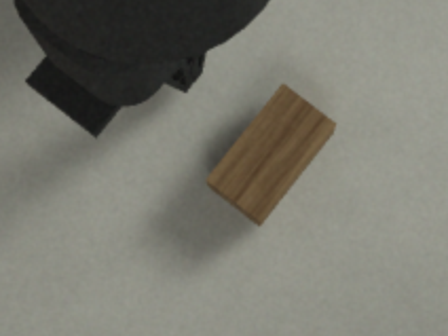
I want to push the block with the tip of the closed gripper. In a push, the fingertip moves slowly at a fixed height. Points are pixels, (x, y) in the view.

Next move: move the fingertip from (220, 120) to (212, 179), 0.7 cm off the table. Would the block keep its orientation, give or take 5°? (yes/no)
no
